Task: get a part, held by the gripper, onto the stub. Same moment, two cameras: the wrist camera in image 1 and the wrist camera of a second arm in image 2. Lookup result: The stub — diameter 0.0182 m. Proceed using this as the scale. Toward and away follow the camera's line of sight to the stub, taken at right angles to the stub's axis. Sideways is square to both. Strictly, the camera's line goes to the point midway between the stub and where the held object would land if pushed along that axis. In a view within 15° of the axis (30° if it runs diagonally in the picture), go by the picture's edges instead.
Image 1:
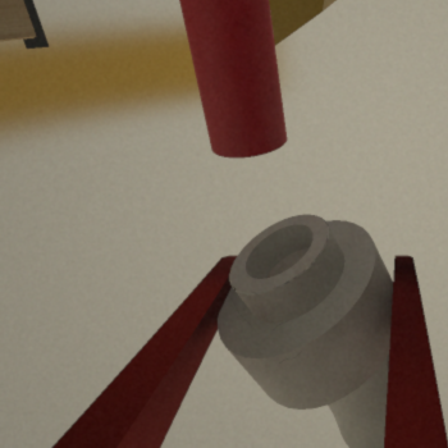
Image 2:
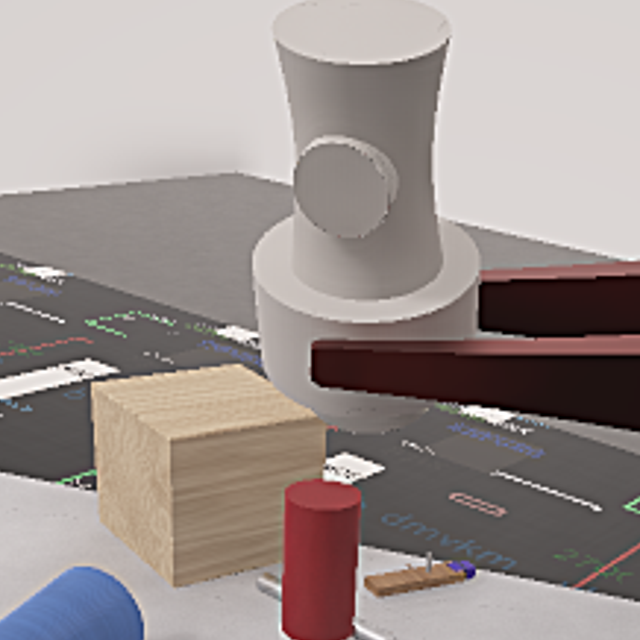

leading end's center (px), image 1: (279, 249)
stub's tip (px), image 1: (250, 142)
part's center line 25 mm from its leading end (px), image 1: (318, 310)
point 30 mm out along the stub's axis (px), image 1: (267, 238)
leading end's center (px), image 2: (369, 395)
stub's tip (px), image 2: (323, 494)
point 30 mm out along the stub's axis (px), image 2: (328, 369)
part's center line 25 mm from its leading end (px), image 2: (367, 294)
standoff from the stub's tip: 26.7 mm
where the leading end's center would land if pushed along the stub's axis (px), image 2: (362, 506)
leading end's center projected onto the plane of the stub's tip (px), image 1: (265, 157)

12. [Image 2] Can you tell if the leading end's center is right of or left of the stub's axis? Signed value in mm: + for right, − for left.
9.3

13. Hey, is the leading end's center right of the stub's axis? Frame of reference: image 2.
yes

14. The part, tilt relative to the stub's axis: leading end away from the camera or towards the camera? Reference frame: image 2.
away

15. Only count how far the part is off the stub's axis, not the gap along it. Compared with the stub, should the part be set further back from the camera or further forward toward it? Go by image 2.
Further back

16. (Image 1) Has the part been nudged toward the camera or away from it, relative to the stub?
Toward it

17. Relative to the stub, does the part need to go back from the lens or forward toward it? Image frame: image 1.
Back from the lens, 10.8 mm.
